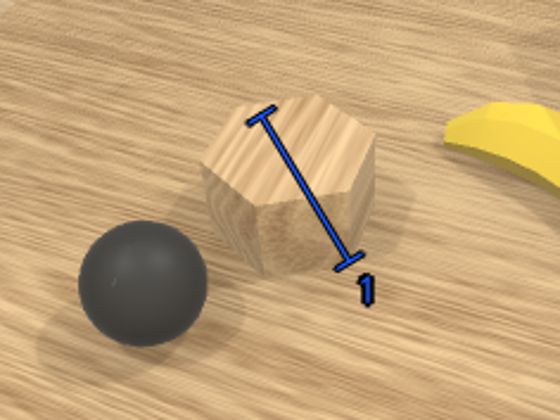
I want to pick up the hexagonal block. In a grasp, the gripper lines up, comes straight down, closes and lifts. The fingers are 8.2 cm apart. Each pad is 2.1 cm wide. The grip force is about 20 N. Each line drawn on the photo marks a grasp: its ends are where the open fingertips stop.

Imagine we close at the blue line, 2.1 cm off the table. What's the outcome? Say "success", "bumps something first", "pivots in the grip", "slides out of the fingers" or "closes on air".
success
